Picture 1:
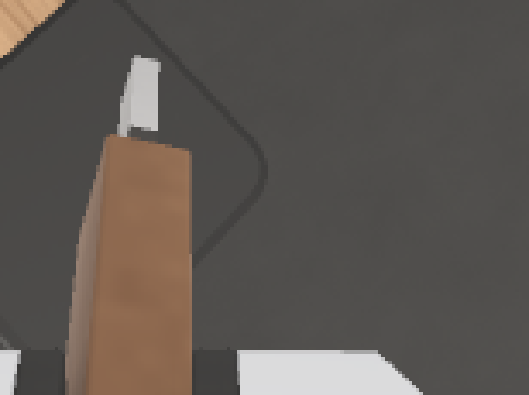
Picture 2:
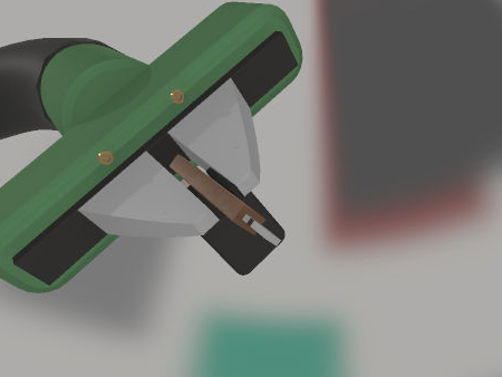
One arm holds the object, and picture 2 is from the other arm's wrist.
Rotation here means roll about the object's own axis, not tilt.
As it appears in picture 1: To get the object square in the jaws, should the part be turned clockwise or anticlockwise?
anticlockwise
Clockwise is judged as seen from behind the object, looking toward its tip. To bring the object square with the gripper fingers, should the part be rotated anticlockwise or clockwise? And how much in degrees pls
14 degrees anticlockwise
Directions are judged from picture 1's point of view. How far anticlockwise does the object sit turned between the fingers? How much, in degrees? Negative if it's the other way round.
-14
